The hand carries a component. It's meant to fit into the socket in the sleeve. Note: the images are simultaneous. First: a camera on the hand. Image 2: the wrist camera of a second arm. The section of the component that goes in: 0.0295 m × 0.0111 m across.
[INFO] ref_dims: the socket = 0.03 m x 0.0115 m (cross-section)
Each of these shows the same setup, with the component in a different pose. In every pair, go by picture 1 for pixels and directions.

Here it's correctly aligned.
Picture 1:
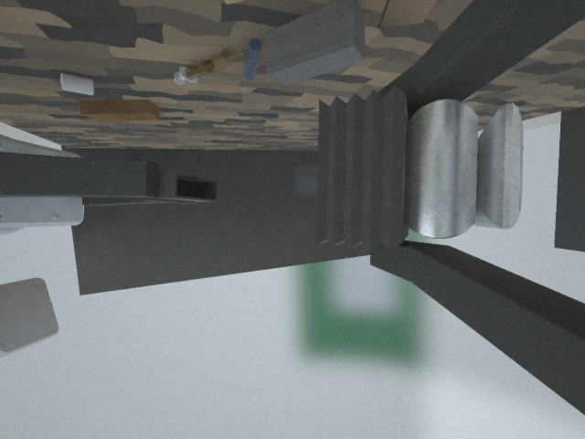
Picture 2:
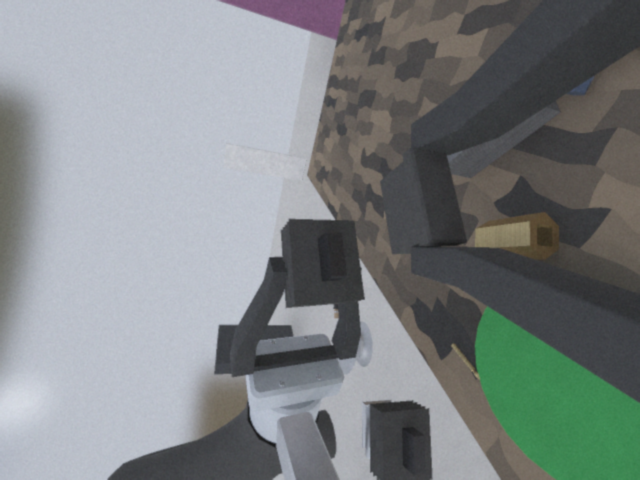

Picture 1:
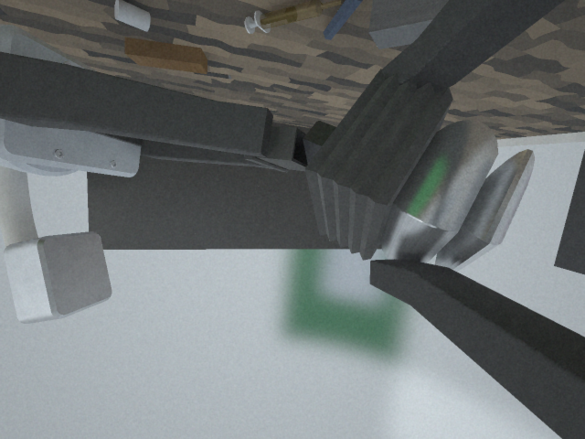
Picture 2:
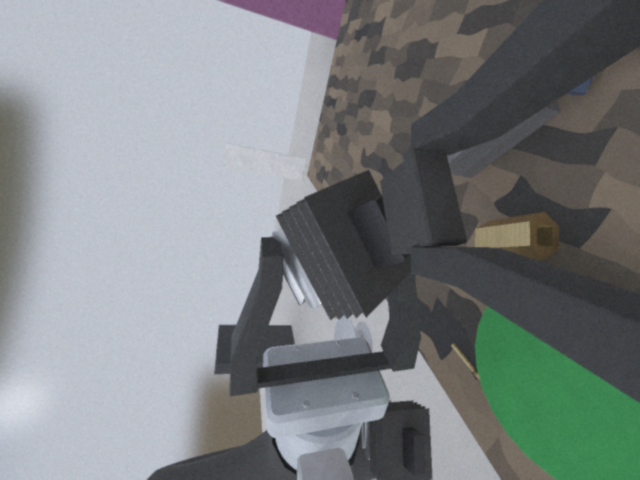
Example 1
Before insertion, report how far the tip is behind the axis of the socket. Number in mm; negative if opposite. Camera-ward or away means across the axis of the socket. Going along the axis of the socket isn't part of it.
-3

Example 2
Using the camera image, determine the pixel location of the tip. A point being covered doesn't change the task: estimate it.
(313, 151)

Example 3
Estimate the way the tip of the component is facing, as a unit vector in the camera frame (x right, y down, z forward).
[-0.80, -0.46, 0.37]

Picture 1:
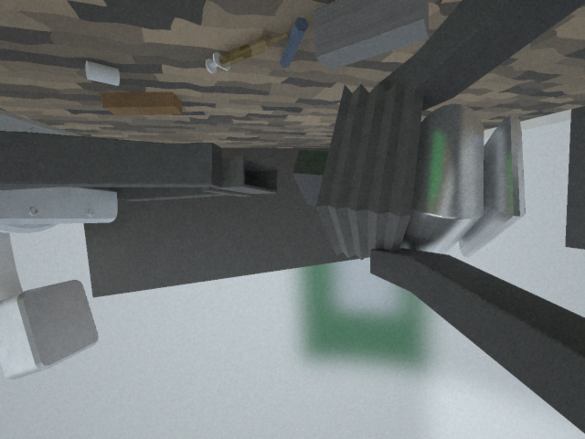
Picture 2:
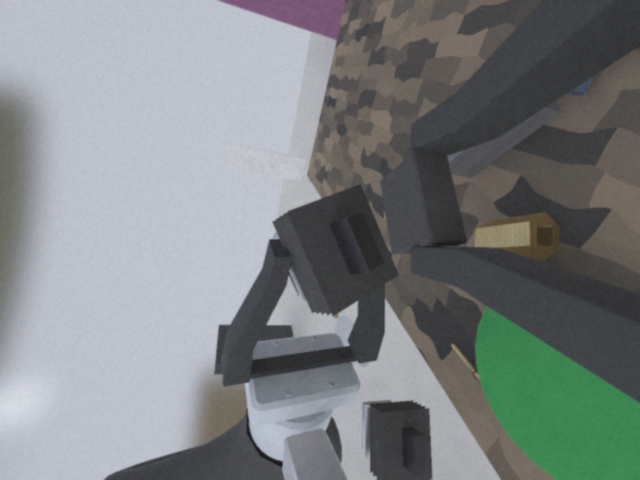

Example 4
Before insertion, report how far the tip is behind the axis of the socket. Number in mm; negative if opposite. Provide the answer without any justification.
-4

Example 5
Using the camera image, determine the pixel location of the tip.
(303, 179)

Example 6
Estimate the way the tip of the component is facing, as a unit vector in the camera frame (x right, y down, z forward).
[-0.94, -0.13, 0.33]
